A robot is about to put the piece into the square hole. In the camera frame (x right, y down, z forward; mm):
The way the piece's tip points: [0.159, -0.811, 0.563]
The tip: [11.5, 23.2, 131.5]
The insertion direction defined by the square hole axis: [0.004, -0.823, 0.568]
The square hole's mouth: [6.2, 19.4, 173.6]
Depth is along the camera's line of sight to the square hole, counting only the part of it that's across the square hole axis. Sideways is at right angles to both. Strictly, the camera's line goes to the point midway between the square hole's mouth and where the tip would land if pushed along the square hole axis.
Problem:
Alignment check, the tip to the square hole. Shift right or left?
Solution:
left
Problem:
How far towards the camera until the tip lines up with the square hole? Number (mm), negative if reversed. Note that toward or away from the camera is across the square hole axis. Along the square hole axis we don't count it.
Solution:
-32.1
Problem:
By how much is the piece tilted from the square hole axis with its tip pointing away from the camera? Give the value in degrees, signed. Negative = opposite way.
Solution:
1
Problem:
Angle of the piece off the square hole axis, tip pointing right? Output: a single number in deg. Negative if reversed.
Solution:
9
